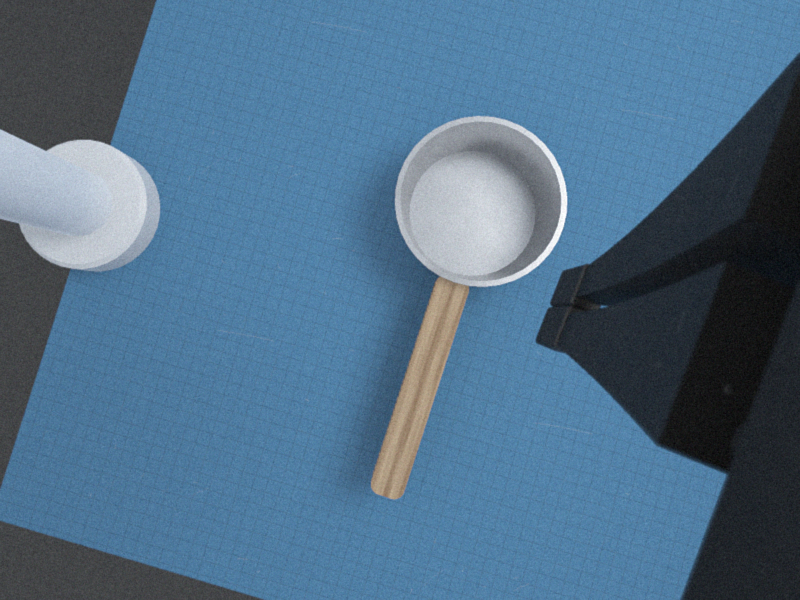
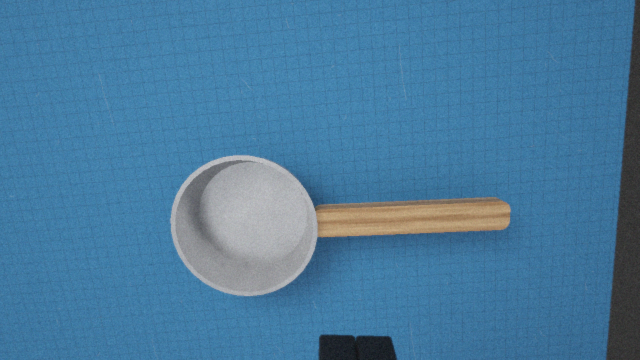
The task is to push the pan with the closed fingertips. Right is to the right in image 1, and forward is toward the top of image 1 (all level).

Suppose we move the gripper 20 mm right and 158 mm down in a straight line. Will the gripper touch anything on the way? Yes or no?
No
